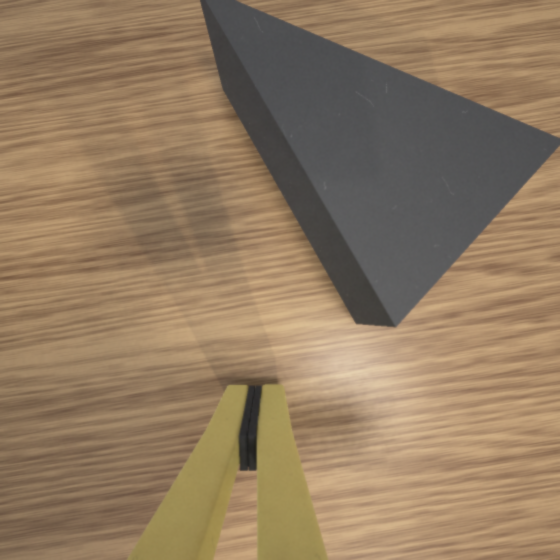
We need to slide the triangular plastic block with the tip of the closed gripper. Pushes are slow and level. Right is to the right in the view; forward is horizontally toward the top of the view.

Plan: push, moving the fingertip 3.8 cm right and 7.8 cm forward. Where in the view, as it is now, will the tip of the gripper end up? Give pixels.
(350, 198)

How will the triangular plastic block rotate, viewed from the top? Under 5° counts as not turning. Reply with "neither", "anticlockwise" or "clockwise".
anticlockwise

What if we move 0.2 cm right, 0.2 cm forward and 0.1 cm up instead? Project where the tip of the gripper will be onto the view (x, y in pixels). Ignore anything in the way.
(259, 395)

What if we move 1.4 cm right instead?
(292, 398)
